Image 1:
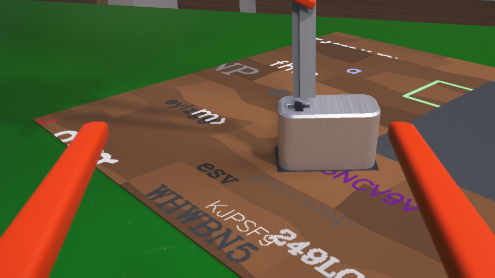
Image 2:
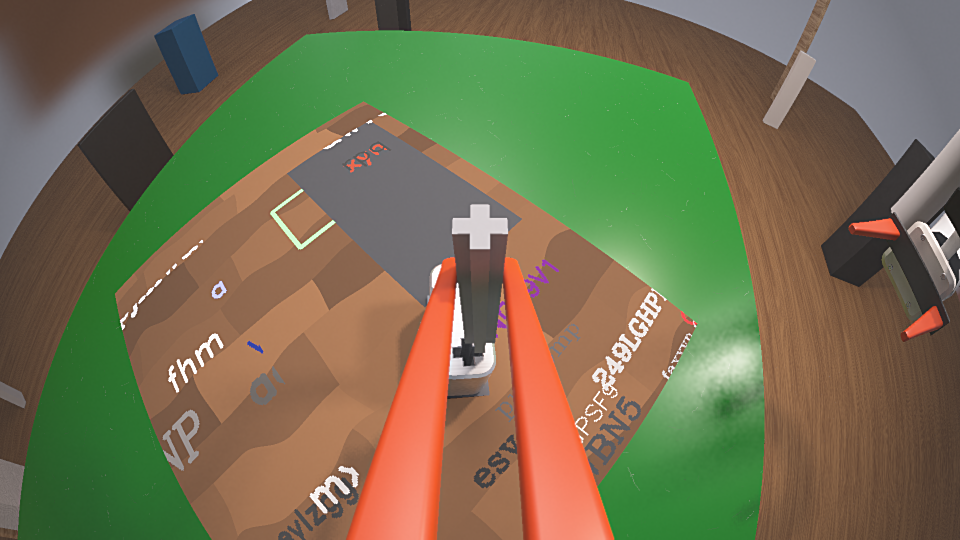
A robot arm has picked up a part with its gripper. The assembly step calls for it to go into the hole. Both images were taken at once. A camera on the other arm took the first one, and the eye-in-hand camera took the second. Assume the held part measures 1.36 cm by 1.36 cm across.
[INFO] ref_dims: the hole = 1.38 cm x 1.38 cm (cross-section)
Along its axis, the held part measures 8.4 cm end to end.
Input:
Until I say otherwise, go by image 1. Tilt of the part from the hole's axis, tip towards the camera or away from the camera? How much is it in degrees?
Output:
Towards, 7°

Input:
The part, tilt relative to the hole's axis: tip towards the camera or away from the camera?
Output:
Towards

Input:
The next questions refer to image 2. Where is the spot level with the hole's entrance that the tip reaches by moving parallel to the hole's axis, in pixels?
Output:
[477, 345]

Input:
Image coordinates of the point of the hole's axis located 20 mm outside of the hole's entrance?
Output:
[471, 336]

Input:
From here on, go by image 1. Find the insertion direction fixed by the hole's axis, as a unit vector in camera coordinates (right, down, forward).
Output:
[0.03, 0.85, 0.52]

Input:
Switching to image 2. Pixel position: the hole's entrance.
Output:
[467, 351]

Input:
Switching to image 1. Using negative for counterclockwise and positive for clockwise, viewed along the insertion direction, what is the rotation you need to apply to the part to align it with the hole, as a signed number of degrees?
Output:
-6°

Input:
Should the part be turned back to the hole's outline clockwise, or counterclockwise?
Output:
counterclockwise

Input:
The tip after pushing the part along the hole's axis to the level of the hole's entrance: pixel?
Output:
[303, 109]

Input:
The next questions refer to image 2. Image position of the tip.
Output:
[480, 338]

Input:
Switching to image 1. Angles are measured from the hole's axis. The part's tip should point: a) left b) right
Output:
a

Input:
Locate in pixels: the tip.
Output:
[304, 96]

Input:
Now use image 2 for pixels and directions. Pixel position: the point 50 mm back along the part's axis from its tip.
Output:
[480, 288]

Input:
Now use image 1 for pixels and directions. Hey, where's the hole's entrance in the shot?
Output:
[298, 105]

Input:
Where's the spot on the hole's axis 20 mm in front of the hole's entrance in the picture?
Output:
[299, 76]

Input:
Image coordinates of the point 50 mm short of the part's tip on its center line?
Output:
[304, 14]

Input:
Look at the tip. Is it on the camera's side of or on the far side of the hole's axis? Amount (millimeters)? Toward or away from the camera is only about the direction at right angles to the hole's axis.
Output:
Camera's side, 4.8 mm

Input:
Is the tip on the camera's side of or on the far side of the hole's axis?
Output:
Camera's side

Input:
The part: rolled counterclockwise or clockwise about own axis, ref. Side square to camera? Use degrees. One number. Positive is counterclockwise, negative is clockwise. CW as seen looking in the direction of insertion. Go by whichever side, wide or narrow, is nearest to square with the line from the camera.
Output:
-1
